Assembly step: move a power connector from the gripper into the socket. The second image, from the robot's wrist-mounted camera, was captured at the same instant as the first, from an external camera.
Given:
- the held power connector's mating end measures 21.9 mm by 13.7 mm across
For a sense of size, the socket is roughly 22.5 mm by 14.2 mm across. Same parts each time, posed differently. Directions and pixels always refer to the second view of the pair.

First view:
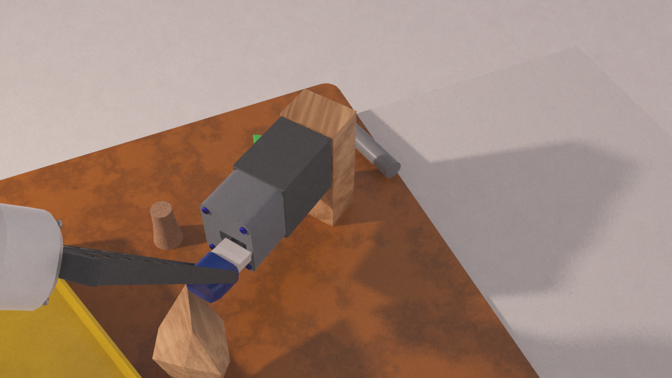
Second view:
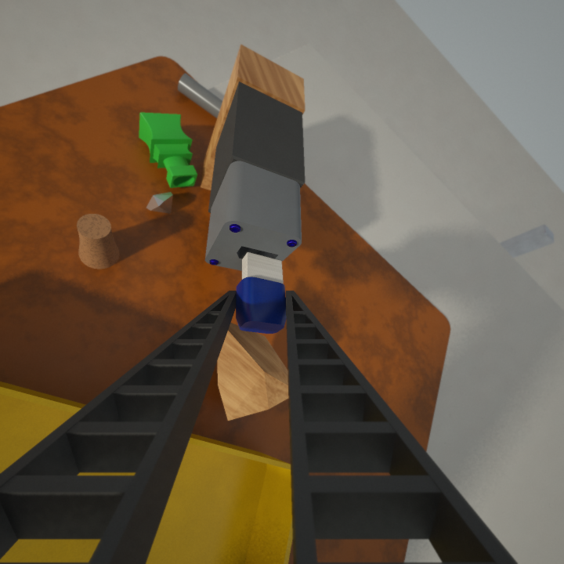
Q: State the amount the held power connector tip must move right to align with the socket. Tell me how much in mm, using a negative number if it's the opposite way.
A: -2.4

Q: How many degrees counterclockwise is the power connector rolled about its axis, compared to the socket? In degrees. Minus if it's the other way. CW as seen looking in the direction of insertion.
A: -3

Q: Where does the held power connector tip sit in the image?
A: (260, 262)

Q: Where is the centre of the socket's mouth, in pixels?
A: (256, 256)

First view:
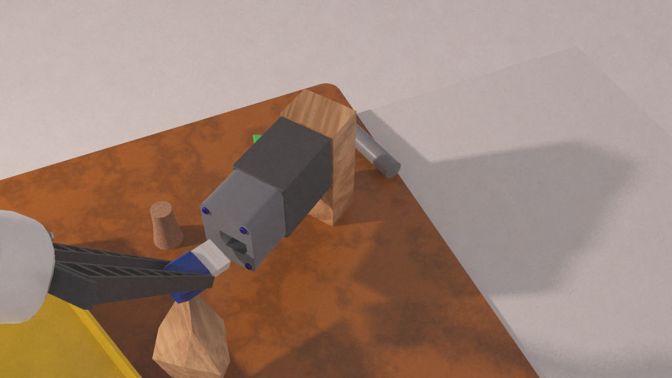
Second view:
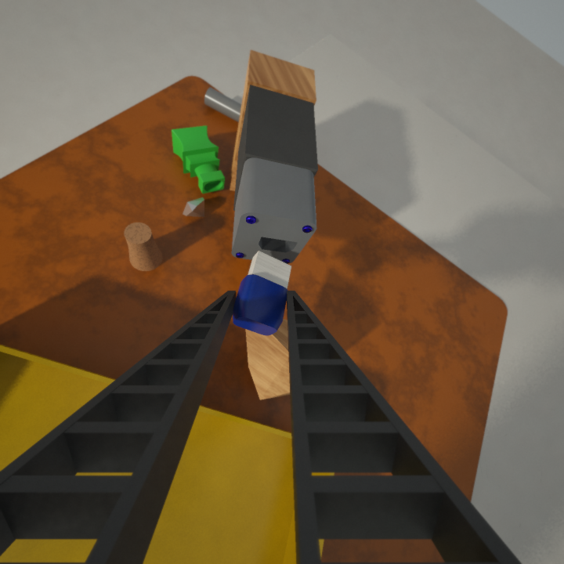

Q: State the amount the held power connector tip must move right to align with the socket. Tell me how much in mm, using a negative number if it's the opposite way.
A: 3.8

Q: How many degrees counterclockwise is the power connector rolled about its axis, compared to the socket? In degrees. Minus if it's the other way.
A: -12

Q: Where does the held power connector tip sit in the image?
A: (270, 263)

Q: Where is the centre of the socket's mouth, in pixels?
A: (276, 245)

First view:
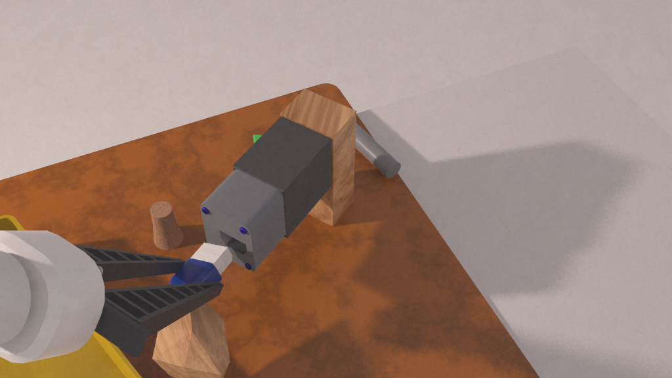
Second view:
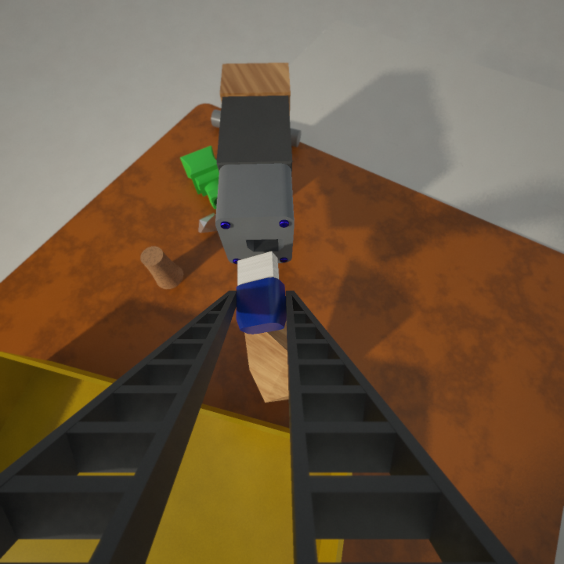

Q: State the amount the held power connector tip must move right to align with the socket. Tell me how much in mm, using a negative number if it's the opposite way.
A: 3.6

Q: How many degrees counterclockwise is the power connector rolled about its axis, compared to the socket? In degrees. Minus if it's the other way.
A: 22

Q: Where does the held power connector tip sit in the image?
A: (259, 261)

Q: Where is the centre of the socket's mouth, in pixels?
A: (265, 245)

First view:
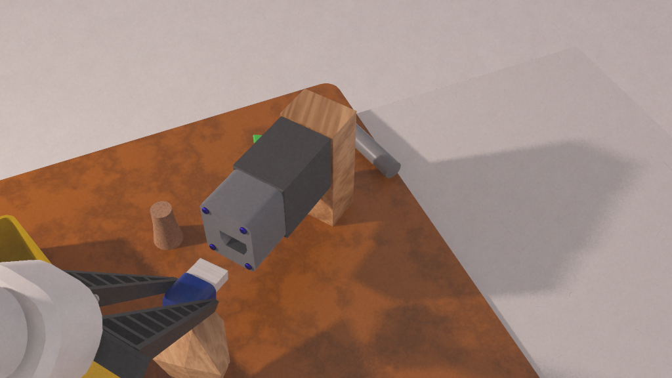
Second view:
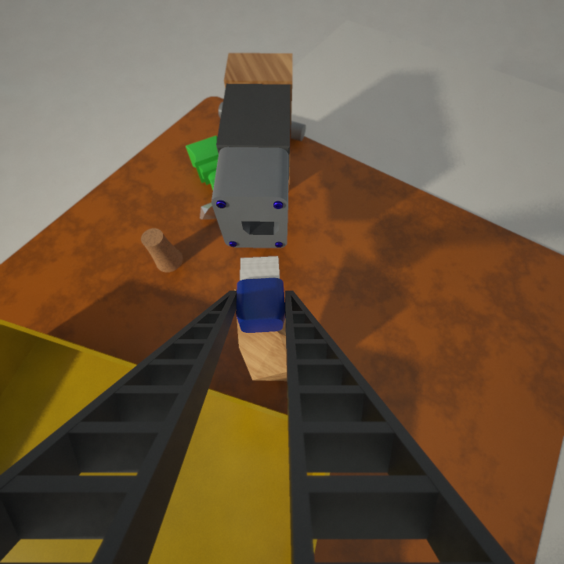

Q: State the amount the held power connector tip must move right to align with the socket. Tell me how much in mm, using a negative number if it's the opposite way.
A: -0.9

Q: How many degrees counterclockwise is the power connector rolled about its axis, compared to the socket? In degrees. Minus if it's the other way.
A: 0

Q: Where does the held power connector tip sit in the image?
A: (260, 264)

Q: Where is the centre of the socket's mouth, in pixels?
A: (260, 228)

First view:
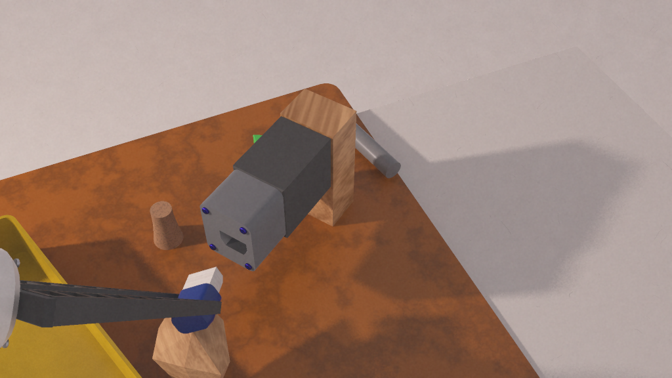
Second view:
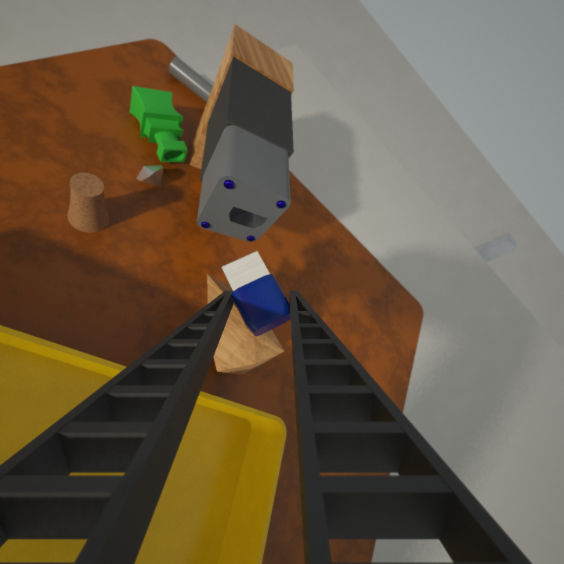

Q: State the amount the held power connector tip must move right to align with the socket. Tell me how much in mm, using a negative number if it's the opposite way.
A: 1.8

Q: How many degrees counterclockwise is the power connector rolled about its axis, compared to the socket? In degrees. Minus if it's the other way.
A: 31

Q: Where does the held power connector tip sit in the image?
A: (241, 264)

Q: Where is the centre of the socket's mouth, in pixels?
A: (246, 219)
